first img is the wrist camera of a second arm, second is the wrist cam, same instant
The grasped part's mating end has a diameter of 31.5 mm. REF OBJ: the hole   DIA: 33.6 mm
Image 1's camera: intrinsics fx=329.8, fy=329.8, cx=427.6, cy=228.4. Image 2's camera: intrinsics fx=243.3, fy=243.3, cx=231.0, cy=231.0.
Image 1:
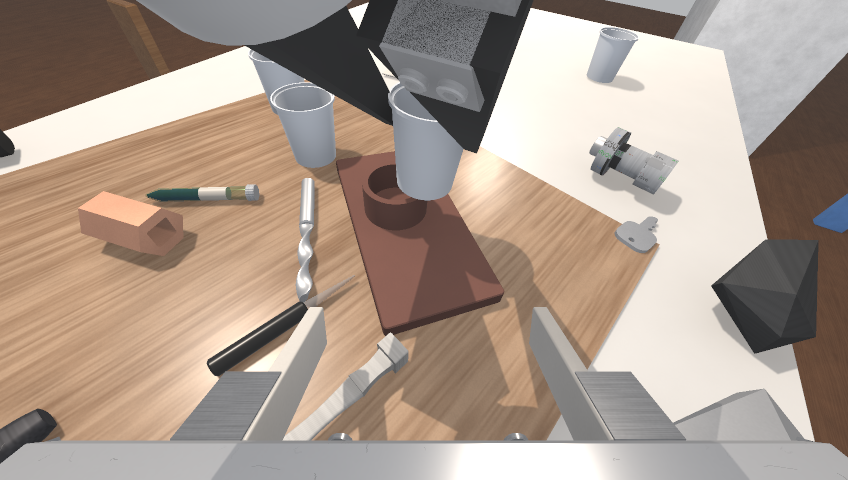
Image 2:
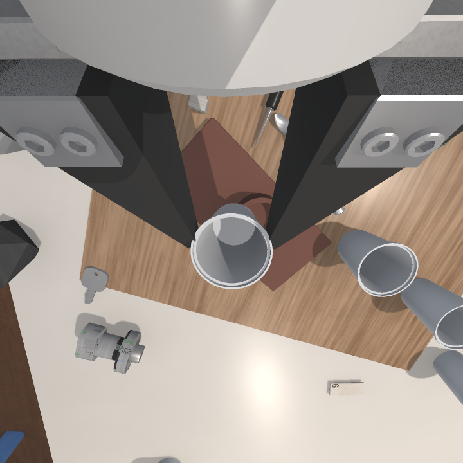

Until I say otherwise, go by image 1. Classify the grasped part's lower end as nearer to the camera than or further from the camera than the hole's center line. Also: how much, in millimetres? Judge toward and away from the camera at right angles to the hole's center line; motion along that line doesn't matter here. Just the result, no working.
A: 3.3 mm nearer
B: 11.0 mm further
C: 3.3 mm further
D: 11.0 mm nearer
D
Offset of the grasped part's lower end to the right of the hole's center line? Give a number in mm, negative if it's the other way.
17.0
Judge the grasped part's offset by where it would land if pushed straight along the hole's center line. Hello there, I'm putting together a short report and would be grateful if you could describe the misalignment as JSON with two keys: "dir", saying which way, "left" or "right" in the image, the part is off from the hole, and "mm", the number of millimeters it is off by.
{"dir": "right", "mm": 17.0}
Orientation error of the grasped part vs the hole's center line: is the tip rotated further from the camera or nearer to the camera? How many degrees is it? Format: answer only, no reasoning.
0°
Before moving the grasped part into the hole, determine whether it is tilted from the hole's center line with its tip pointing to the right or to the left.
Left
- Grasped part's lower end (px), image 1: (424, 181)
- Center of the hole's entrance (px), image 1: (395, 181)
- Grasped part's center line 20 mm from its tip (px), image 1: (428, 151)
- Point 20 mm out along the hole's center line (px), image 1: (395, 153)
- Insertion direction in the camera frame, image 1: [-0.07, 0.67, 0.74]
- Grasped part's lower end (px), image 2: (233, 225)
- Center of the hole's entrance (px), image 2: (260, 224)
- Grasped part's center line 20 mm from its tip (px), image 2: (233, 234)
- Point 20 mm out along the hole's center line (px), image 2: (263, 232)
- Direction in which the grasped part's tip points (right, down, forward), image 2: [0.04, -0.32, 0.95]
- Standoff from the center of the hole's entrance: 10.2 mm
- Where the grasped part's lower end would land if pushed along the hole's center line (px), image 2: (233, 221)
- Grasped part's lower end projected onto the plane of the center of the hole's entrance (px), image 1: (423, 194)
